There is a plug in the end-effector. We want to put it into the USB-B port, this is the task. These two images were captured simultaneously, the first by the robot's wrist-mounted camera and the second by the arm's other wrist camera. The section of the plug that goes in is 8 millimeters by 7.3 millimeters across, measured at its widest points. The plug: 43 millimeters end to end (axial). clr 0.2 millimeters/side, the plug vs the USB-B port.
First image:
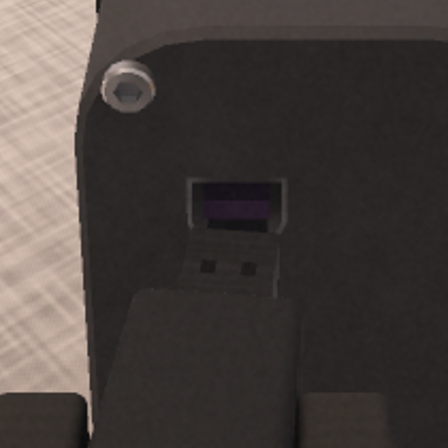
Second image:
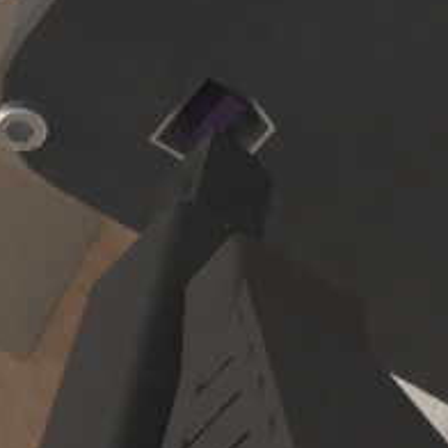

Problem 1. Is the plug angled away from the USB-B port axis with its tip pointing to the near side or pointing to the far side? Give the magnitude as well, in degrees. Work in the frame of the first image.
Far side, 6°
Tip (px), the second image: (221, 175)
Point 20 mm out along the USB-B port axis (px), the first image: (233, 382)
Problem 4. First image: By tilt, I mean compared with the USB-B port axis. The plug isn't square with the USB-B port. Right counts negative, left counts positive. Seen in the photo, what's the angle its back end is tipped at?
6°
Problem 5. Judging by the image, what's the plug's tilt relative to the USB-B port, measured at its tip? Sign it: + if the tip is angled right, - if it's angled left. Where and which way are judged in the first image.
6°
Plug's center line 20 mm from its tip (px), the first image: (205, 426)
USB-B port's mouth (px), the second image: (216, 128)
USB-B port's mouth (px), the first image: (236, 215)
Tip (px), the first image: (236, 263)
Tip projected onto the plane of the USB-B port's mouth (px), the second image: (222, 132)
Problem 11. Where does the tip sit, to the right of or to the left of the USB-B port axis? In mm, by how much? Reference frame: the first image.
0.0 mm
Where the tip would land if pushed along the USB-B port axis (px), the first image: (236, 221)
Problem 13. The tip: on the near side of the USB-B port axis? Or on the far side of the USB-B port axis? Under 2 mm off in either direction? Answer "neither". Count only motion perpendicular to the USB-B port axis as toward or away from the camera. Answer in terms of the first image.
neither
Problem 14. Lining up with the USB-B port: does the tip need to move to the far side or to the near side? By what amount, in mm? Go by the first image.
Near side, 0.7 mm
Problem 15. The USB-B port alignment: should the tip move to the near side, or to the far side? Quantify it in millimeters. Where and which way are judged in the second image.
Near side, 0.4 mm
